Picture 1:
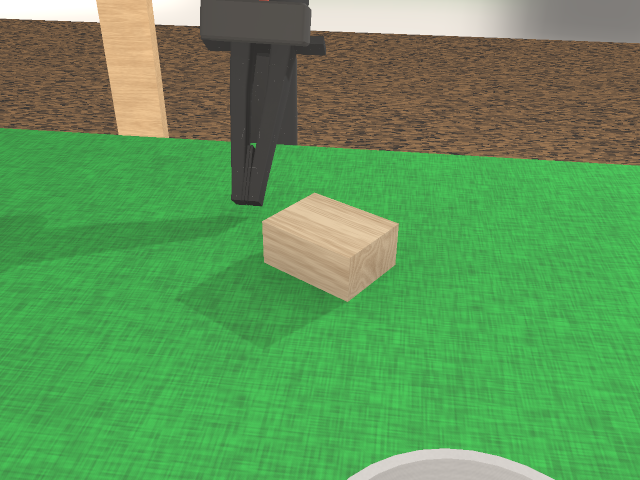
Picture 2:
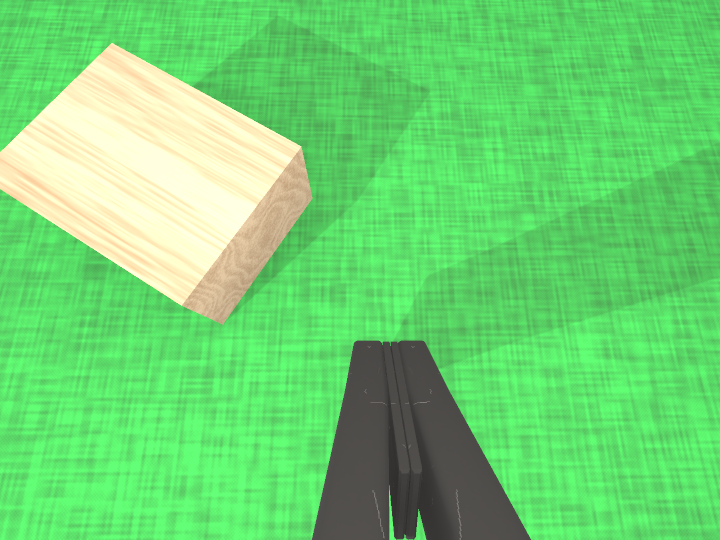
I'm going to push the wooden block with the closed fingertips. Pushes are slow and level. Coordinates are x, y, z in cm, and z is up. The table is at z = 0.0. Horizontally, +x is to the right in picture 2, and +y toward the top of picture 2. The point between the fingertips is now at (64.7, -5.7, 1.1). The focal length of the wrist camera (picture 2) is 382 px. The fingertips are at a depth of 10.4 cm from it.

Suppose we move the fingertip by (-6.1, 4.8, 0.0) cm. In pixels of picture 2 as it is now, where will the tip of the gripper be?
(185, 205)

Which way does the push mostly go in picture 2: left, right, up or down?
left

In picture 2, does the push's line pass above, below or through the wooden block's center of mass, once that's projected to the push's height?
Through it

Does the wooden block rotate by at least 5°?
No
